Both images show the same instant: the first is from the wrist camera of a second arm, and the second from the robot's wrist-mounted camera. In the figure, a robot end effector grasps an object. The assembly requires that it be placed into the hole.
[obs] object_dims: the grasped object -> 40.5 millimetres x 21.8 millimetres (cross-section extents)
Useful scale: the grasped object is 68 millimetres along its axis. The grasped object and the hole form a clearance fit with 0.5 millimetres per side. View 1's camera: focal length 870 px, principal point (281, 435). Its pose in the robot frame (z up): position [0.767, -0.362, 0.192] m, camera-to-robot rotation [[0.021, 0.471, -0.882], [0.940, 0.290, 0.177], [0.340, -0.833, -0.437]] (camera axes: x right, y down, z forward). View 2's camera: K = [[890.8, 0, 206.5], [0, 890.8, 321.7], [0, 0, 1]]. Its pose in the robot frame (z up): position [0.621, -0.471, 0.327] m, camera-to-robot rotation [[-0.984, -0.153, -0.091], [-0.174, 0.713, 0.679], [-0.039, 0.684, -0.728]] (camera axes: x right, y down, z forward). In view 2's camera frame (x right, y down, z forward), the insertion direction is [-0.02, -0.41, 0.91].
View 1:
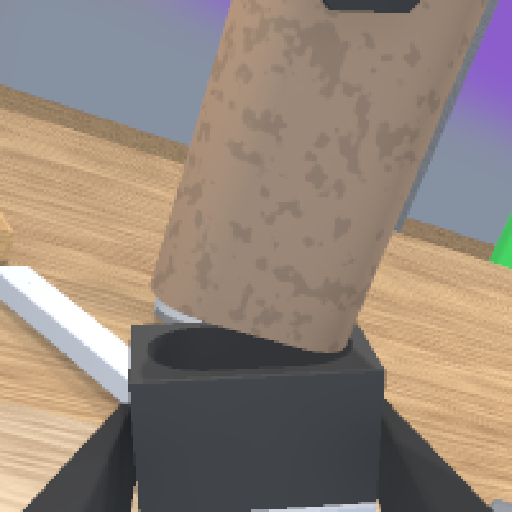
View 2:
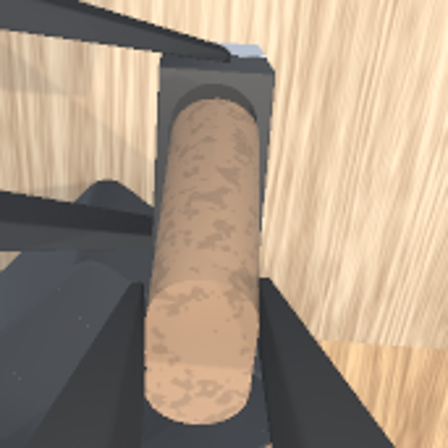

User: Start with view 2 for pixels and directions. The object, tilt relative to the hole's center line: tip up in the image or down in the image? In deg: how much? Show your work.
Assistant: Tip at (212, 170)
50 mm back along its center line: (203, 298)
If it were straight, that would be at (219, 231)
The difference has a component of 71.5 px down in the image
At about 4.49 px/mm, that's 71.5 / 4.49 = 15.9 mm
Its rear end leans asin(15.9 / 50) = 19° that way, so its tip points up in the image
Final answer: 19 degrees up

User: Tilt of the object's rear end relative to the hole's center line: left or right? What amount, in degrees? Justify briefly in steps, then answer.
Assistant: Tip at (212, 170)
50 mm back along its center line: (203, 298)
If it were straight, that would be at (219, 231)
The difference has a component of 15.1 px left
At about 4.78 px/mm, that's 15.1 / 4.78 = 3.2 mm
Its rear end leans asin(3.2 / 50) = 4° that way, so its tip points right
Final answer: 4 degrees left

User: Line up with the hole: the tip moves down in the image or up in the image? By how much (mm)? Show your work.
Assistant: Tip at (212, 170), hole at (211, 163)
Gap along the axis ≈ 6.7 mm
Pushed straight in, it lands at (211, 163)
Its miss has a component of 0.0 px down in the image
Scale that way ≈ 3.76 px/mm
Offset = 0.0 / 3.76 = 0.0 mm
Final answer: 0.0 mm

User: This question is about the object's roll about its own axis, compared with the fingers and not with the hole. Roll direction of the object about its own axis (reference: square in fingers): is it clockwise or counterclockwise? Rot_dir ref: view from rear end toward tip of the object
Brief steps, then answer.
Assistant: Across its tip, its midline runs from (169, 166) to (254, 173)
Square in the fingers, that would run from (169, 170) to (255, 170)
So it's rolled about 5° clockwise
Final answer: Clockwise
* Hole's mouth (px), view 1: (250, 345)
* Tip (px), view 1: (250, 313)
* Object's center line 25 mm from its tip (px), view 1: (293, 191)
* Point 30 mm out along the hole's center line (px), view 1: (249, 193)
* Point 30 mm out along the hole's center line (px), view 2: (214, 195)
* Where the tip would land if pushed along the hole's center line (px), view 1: (250, 345)

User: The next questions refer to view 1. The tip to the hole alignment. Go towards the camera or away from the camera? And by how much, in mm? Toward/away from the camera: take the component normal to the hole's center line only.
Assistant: 0.1 mm towards

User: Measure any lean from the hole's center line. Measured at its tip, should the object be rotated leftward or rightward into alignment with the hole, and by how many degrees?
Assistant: Rightward, 19°

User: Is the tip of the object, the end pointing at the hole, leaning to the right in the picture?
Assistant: No
